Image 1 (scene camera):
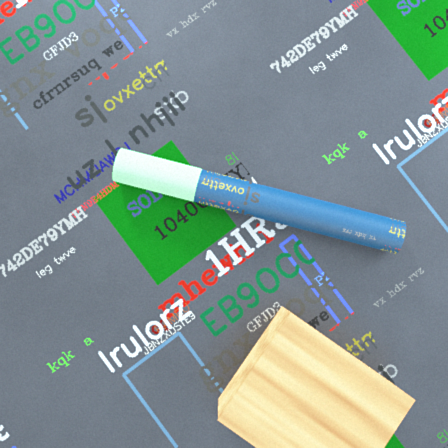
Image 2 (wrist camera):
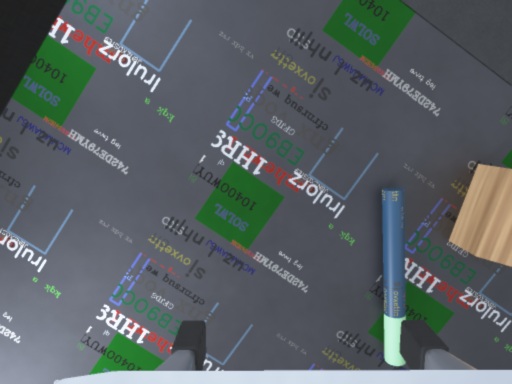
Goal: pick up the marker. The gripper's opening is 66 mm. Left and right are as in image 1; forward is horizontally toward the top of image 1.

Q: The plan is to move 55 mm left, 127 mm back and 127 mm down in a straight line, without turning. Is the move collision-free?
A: Yes
